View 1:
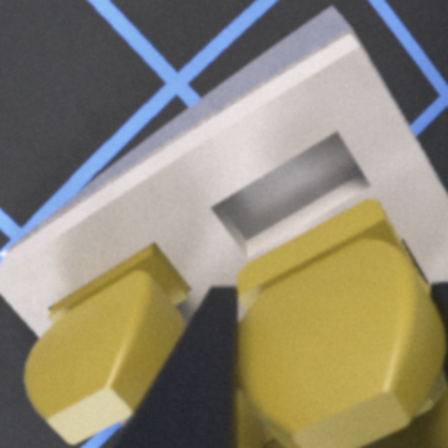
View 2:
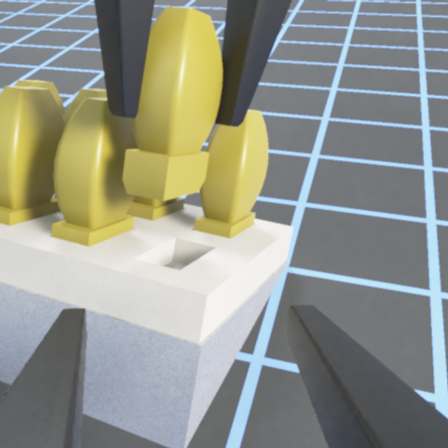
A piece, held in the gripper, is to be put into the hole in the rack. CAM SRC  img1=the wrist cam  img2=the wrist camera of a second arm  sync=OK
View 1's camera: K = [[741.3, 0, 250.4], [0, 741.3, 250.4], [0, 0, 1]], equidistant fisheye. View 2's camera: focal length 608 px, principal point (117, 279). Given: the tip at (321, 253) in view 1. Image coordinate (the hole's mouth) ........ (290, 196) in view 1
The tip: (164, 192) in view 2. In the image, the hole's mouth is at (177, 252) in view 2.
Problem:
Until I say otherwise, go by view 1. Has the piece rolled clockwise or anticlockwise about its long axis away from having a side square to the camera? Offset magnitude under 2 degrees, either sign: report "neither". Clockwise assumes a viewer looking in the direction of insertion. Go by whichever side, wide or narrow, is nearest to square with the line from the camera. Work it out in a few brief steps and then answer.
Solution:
Across its tip, its midline runs from (263, 283) to (380, 221)
Square to the camera, that would run from (255, 265) to (387, 241)
So it's rolled about 20° anticlockwise
=> Anticlockwise

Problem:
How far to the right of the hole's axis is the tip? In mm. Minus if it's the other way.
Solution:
2.8

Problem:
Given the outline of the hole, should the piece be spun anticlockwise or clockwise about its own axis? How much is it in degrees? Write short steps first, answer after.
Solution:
Across its tip, its midline runs from (263, 283) to (380, 221)
Matched to the hole, that would run from (264, 284) to (379, 220)
So it's rolled about 1° clockwise
=> 1 degree anticlockwise

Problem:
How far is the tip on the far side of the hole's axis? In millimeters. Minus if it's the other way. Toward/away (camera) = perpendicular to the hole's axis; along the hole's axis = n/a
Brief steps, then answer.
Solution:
View 1: tip at (321, 253), hole at (290, 196)
View 2: tip at (164, 192), hole at (177, 252)
Let g be the gap along the axis, d the offset away from view 1's camera, and s the offset to the right in view 1
s ≈ 2.8 mm
In view 1 it looks 9.0 mm out along the axis: 0.4 g + 0.92 d - 0.03 s = 9.0
In view 2 it looks 13.1 mm out along the axis: 0.96 g + 0.18 d - 0.21 s = 13.1
Solving: g = 13.5 mm, d = 4.0 mm
=> 4.0

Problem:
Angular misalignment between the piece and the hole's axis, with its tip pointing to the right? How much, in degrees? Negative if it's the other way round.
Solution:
1

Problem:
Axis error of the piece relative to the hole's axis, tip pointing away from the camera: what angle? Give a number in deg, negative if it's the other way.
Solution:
-1

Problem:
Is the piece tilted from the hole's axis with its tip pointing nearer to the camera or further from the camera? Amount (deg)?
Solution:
1 degree nearer

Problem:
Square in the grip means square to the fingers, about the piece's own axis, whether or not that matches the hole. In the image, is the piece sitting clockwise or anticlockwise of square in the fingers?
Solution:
anticlockwise

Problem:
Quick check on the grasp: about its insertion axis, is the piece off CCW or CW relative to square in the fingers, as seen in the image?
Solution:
CCW
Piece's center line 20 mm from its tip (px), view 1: (334, 330)
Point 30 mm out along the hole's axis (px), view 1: (307, 290)
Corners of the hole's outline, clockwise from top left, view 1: (210, 207), (337, 131), (371, 185), (247, 258)
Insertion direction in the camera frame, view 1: [-0.02, -0.46, 0.89]
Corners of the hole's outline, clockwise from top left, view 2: (133, 258), (175, 237), (216, 247), (179, 270)
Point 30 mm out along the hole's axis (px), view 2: (196, 121)
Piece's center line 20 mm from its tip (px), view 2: (176, 101)
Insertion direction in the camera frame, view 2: [-0.11, 0.94, 0.33]
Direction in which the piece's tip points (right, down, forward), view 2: [-0.11, 0.95, 0.30]
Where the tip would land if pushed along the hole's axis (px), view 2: (156, 249)
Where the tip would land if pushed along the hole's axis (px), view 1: (312, 215)
